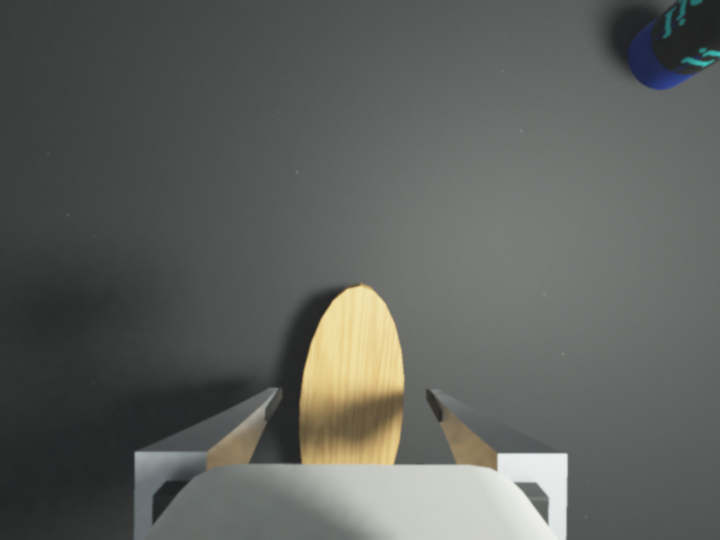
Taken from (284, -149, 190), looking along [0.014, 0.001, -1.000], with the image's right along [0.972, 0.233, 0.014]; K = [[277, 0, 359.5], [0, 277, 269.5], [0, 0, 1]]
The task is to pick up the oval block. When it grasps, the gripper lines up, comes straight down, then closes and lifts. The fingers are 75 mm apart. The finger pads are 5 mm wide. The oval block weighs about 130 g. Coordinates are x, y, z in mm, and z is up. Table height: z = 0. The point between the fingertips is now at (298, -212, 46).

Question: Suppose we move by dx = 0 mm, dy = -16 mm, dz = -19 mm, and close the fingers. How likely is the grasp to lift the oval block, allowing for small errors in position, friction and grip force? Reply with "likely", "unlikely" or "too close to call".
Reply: likely

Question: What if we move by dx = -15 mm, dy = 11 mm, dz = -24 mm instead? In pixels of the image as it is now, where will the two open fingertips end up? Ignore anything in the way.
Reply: (272, 351) and (396, 352)

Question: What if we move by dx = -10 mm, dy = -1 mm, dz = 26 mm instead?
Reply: (242, 417) and (418, 418)
